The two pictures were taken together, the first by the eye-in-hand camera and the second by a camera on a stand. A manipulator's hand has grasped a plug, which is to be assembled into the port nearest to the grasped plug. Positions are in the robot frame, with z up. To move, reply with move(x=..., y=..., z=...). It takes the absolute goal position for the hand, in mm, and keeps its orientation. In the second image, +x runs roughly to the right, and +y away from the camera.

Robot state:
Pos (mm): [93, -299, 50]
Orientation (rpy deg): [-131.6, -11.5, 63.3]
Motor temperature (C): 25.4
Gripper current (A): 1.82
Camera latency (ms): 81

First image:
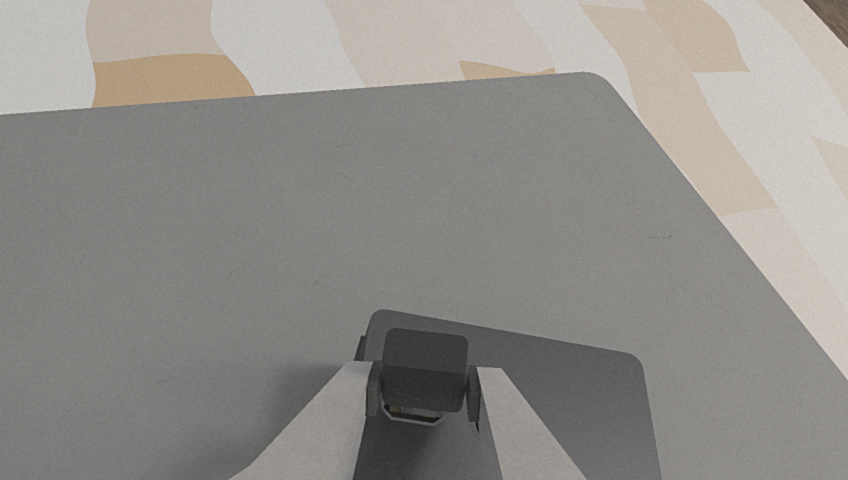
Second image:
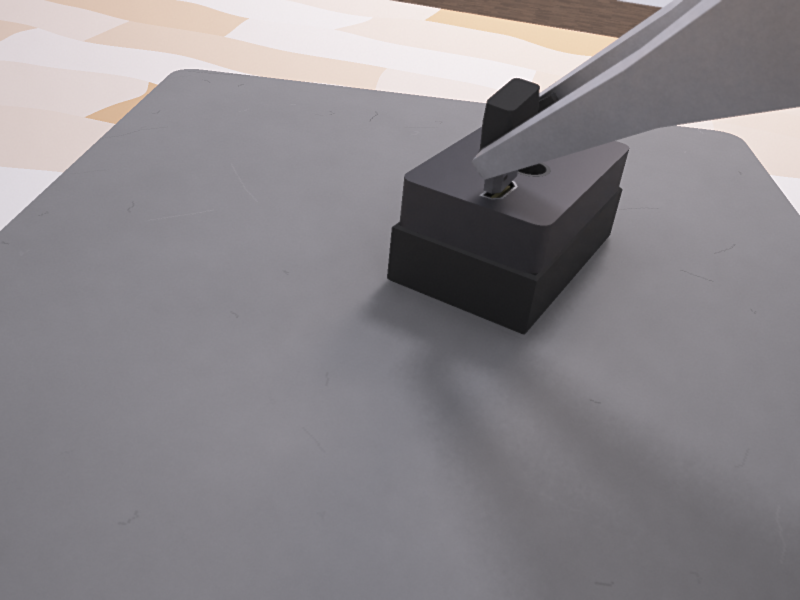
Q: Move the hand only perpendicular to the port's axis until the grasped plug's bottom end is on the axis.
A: move(x=93, y=-301, z=50)

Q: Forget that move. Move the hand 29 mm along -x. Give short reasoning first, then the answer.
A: Now at [93, -299, 50]
Move by [-29, 0, 0]
x: 93 - 29 = 64
y: -299 + 0 = -299
z: 50 + 0 = 50
=> move(x=64, y=-299, z=50)

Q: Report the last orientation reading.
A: [-131.6, -11.5, 63.3]
